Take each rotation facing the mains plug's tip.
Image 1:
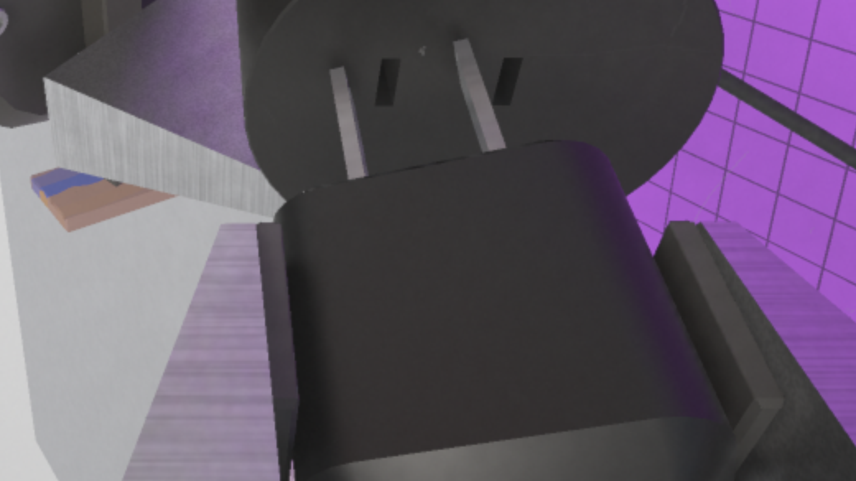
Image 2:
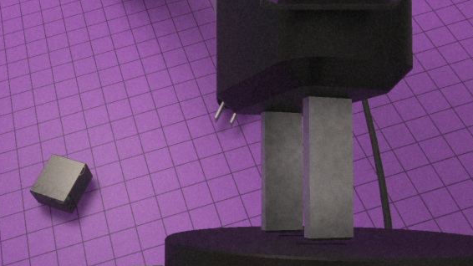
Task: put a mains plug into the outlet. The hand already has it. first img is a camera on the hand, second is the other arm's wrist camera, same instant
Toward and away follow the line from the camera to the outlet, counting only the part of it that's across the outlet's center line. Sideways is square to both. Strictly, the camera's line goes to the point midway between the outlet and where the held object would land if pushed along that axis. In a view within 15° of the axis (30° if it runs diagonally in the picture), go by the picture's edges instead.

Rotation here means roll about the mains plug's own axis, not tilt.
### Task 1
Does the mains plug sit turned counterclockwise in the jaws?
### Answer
no
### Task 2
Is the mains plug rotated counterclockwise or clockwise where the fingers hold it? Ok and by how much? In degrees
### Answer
clockwise, 17°
